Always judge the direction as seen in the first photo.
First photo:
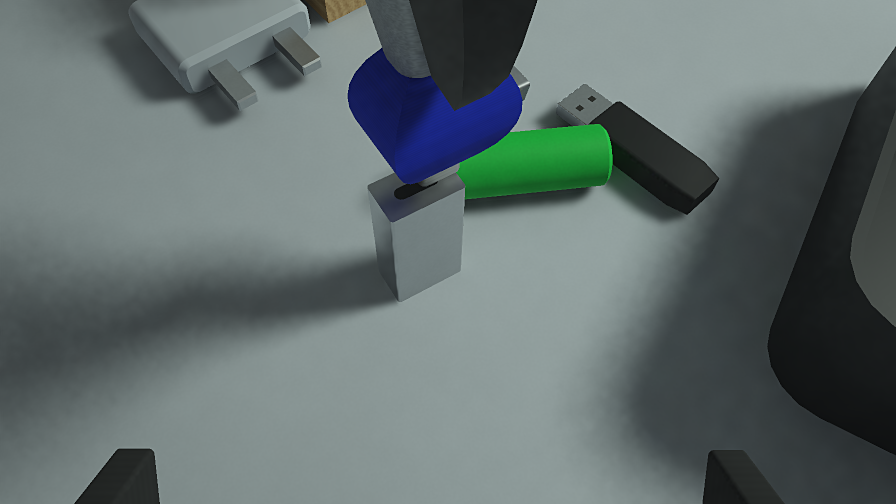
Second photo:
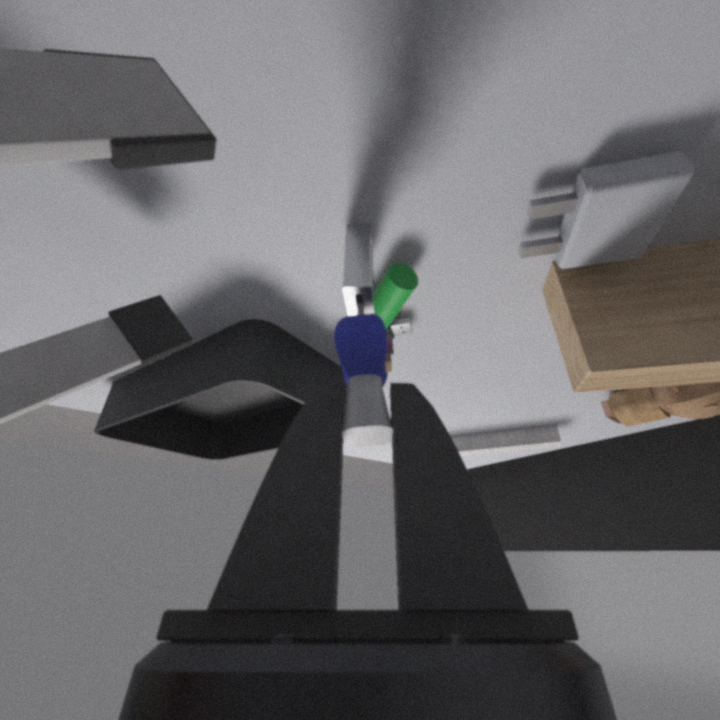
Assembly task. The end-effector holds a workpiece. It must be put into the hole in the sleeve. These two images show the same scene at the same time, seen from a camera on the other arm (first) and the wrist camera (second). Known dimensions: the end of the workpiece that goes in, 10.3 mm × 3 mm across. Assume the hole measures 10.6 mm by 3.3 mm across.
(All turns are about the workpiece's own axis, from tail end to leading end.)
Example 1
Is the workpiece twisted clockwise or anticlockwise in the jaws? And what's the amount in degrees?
anticlockwise, 4.3 degrees
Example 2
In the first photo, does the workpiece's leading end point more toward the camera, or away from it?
away
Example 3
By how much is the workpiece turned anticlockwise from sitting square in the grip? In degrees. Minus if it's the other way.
4.3
